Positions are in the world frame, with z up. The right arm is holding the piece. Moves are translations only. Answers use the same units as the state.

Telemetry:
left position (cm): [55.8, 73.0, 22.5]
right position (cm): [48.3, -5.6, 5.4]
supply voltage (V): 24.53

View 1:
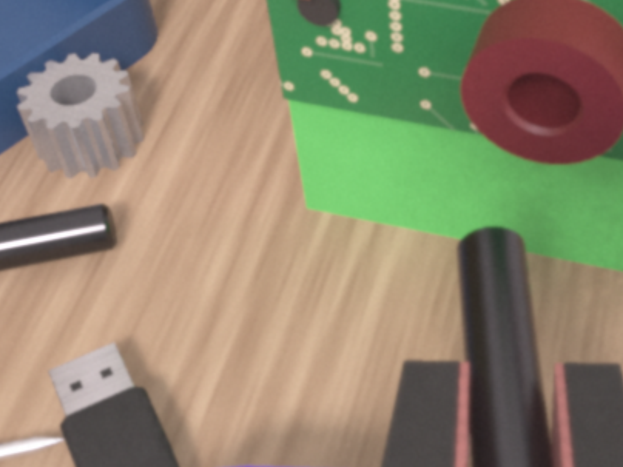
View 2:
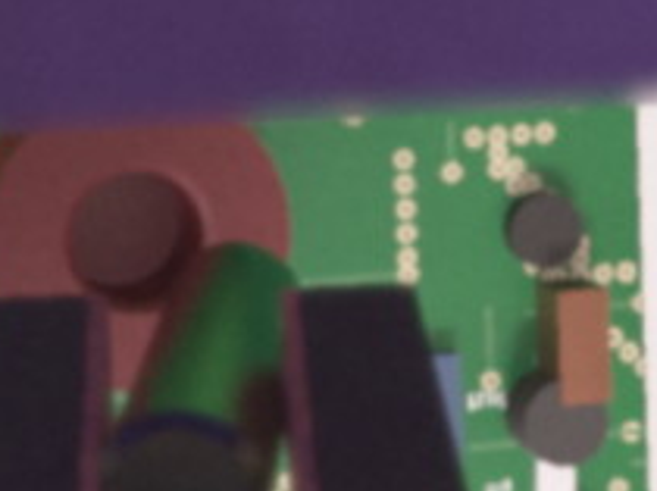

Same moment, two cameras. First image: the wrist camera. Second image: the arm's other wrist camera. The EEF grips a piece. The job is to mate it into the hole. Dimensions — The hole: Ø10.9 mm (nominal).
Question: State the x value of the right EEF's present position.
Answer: 48.3 cm
